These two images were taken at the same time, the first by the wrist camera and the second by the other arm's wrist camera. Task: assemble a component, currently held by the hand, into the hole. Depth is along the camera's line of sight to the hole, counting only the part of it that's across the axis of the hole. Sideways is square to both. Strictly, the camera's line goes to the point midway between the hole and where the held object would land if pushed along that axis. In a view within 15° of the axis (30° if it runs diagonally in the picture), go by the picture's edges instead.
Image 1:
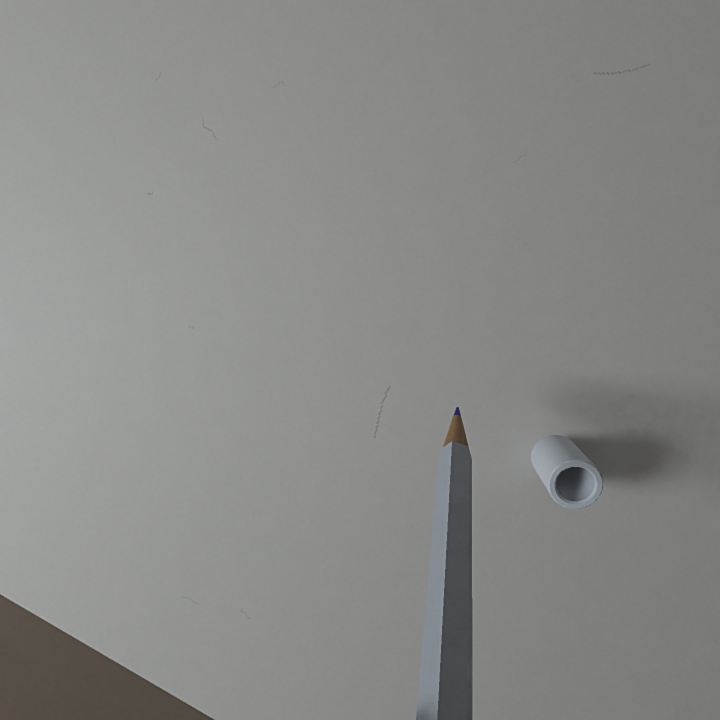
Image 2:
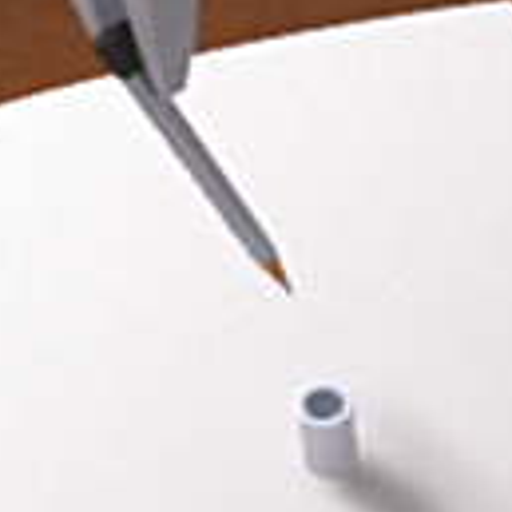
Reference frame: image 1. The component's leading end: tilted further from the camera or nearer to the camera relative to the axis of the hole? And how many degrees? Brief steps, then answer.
Leading end at [457, 408]
50 mm back along its center line: [452, 535]
If it were straight, that would be at [476, 470]
The difference has a component of 53.5 px further from the camera
At about 4.4 px/mm, that's 53.5 / 4.4 = 12.2 mm
Its back end leans asin(12.2 / 50) = 14° that way, so its leading end points nearer to the camera
Answer: 14° nearer
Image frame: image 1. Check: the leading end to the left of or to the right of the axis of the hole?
Left
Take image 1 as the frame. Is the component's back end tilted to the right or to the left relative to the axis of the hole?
Left
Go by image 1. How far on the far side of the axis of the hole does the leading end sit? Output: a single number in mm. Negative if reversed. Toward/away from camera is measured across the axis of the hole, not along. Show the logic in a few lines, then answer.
Image 1: leading end at [457, 408], hole at [575, 485]
Image 2: leading end at [292, 294], hole at [324, 403]
Let g be the gap along the axis, d the offset away from image 1's camera, and s the offset to the right in image 1
s ≈ -19.7 mm
In image 1 it looks -36.5 mm out along the axis: 0.48 g + 0.87 d + 0.1 s = -36.5
In image 2 it looks 34.3 mm out along the axis: 0.65 g - 0.72 d - 0.23 s = 34.3
Solving: g = 1.1 mm, d = -40.3 mm
Answer: -40.3
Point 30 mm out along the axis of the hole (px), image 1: [613, 534]
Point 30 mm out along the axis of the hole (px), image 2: [316, 327]
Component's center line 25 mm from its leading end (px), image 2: [259, 247]
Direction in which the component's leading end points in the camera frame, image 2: [0.34, 0.39, 0.86]
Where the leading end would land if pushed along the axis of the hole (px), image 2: [292, 297]
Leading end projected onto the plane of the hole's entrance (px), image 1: [457, 407]
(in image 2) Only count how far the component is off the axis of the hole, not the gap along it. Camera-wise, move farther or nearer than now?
Nearer
